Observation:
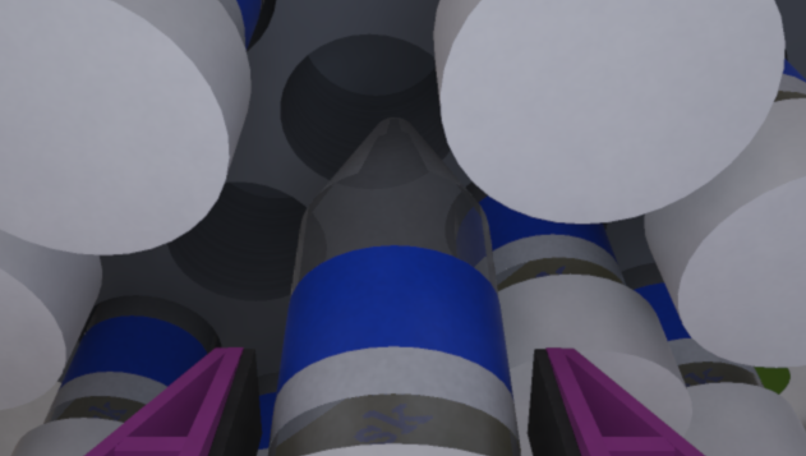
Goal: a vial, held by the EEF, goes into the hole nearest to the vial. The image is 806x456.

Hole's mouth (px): (370, 117)
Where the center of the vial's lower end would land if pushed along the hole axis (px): (394, 127)
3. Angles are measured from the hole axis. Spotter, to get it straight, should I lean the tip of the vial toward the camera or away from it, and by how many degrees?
Away from the camera, 5°
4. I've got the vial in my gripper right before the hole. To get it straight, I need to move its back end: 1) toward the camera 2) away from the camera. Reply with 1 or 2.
1
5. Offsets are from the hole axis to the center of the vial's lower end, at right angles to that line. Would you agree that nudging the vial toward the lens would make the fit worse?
No
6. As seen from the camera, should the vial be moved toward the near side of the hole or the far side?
near
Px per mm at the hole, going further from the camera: 5.3
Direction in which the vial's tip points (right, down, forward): [0.00, -0.65, 0.76]
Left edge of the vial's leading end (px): (374, 132)
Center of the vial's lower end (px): (394, 133)
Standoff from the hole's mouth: 0.2 cm
